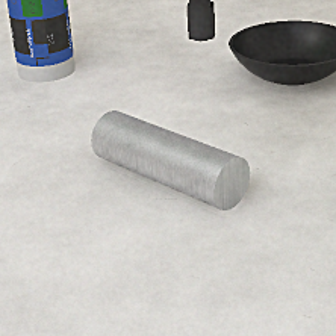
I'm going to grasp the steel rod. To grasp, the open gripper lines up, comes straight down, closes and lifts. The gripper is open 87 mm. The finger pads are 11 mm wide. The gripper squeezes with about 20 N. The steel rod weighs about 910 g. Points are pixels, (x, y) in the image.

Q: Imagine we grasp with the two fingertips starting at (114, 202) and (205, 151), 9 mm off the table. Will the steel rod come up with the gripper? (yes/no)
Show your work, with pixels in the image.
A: Way in: clear.
The fingers overlap it by 27 mm from their tips.
Width at the pads: 35 mm
Once gripped, the pads press on it head-on.
Weight: about 910 g
Center of mass: (167, 157), 4 mm horizontally from the middle of where it's gripped
The pads can hold that.
Answer: yes
